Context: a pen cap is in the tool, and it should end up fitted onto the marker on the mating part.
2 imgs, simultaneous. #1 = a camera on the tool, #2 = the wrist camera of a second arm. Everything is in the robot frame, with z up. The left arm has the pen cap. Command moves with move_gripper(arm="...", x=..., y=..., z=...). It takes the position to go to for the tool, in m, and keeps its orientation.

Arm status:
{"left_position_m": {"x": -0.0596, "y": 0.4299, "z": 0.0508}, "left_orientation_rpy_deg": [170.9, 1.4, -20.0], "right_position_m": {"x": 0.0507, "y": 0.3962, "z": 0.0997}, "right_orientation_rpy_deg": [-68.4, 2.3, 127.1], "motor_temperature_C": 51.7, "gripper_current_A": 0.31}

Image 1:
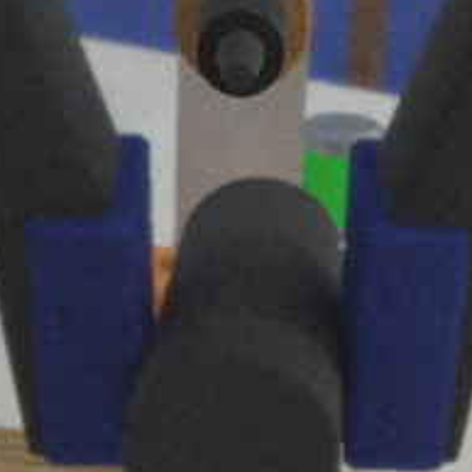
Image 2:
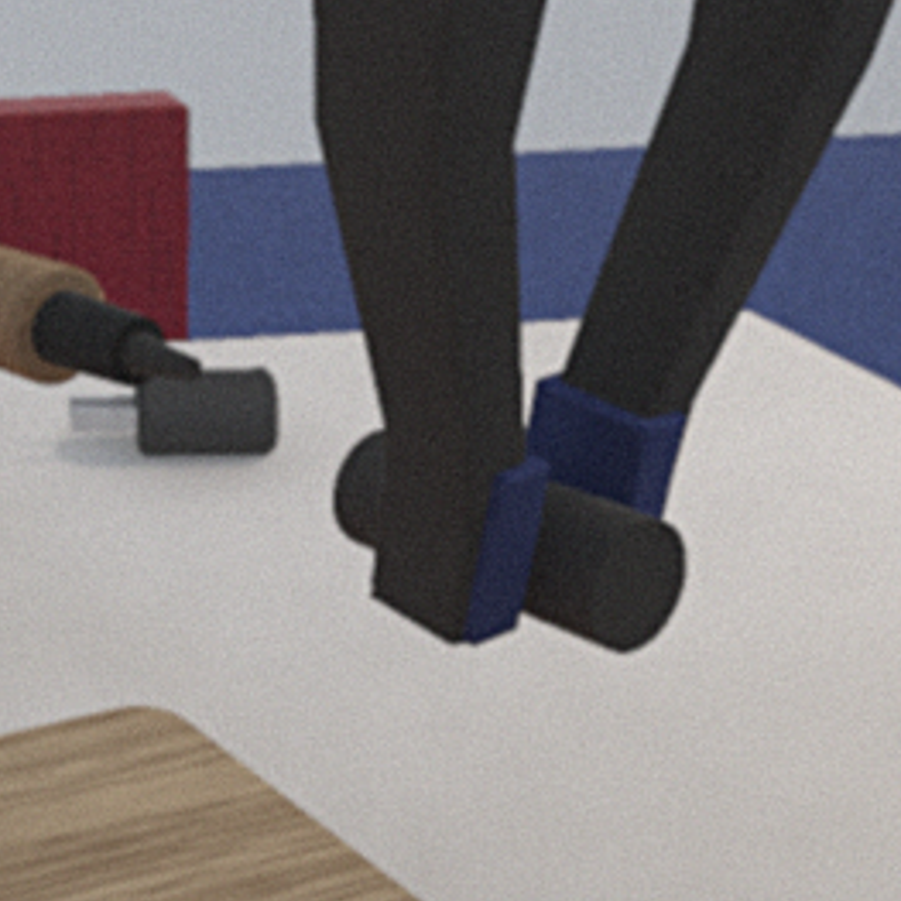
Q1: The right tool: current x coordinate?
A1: 0.0507
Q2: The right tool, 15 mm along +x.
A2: move_gripper(arm="right", x=0.0657, y=0.3962, z=0.0997)
